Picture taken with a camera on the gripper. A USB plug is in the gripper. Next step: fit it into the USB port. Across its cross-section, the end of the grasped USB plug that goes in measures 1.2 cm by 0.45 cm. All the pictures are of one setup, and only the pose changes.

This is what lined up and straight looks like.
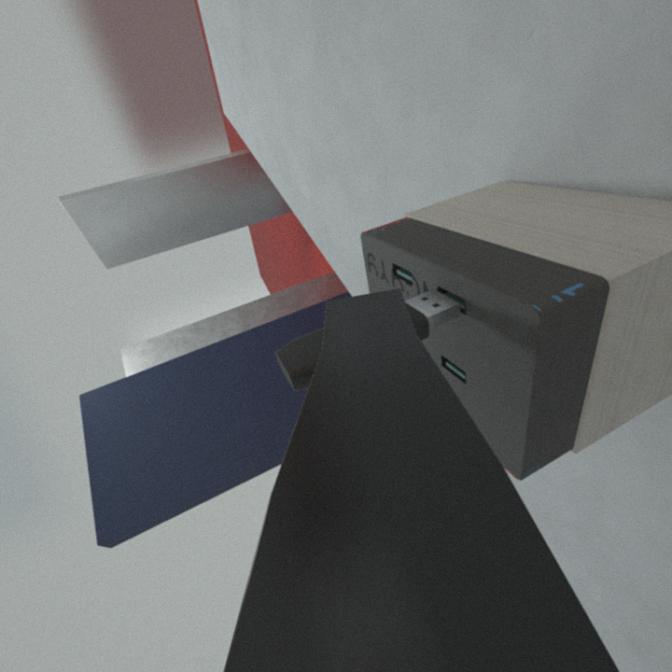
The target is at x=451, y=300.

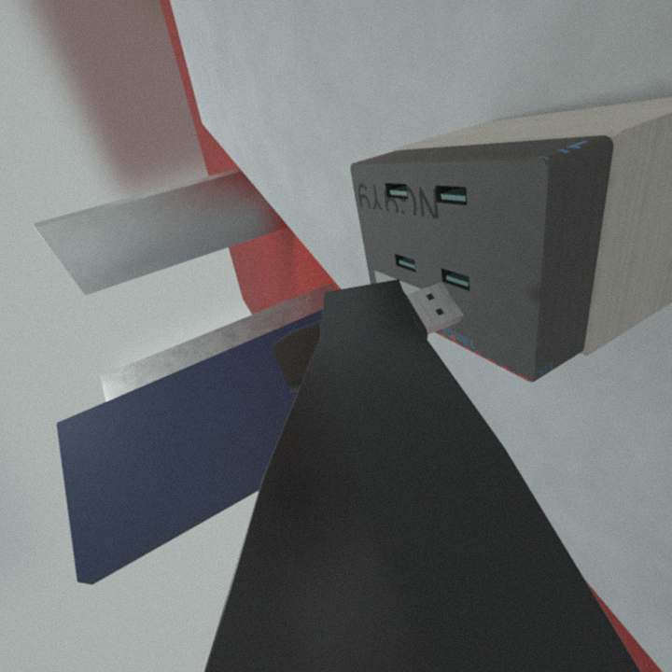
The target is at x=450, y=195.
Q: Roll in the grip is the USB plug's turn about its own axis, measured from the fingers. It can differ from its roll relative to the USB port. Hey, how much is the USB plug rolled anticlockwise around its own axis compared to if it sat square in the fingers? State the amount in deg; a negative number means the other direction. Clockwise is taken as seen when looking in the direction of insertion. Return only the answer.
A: -31
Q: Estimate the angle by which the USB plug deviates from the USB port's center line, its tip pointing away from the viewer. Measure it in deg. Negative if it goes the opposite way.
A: -11
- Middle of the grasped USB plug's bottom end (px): x=451, y=301
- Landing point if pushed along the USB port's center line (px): x=482, y=286
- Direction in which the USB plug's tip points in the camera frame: [0.92, -0.36, 0.13]

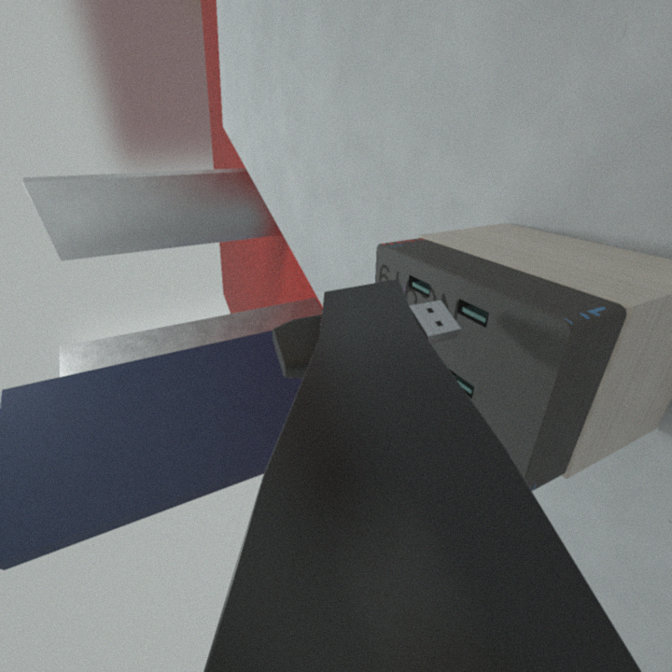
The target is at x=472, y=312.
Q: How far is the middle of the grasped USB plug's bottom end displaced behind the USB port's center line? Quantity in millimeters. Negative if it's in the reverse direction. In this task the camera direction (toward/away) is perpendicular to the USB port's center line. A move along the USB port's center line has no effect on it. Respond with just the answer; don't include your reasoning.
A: 0.1
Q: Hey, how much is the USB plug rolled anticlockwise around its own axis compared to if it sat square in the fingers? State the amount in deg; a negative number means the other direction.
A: -22
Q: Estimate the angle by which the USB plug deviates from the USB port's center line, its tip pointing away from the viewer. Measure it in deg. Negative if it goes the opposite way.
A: -5
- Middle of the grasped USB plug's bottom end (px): x=448, y=318
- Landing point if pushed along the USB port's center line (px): x=471, y=312
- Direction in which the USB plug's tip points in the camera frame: [0.94, -0.18, 0.30]
